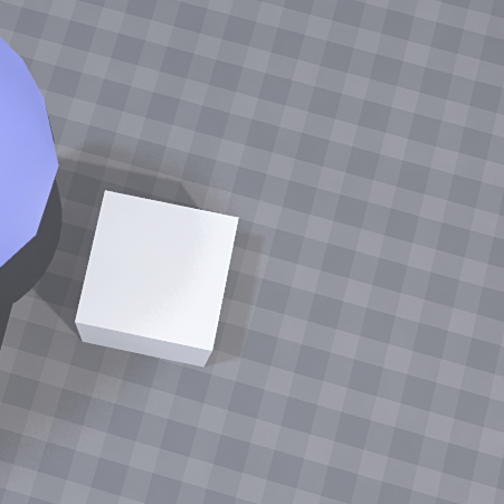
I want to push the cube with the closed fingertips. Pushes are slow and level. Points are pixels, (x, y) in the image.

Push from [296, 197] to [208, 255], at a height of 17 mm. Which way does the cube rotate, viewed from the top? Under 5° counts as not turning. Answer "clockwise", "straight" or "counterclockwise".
straight
